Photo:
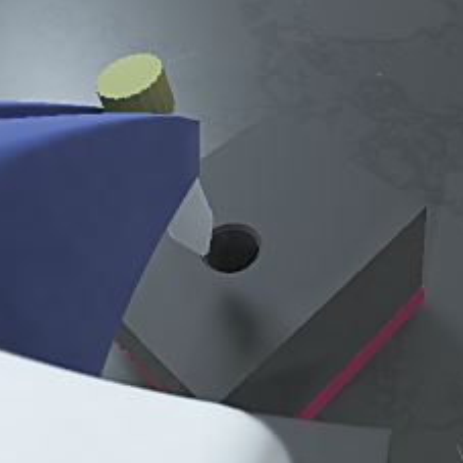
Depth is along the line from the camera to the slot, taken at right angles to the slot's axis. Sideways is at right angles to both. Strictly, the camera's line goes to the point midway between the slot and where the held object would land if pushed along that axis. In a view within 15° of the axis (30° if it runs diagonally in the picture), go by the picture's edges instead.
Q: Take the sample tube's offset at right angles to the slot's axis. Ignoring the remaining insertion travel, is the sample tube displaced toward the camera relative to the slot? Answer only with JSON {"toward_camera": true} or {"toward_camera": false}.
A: {"toward_camera": true}
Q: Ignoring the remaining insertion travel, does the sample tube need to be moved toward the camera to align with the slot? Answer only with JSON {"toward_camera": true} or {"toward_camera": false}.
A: {"toward_camera": false}
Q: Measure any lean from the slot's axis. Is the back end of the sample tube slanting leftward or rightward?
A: It slants leftward.
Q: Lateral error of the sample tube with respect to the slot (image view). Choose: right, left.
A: Left
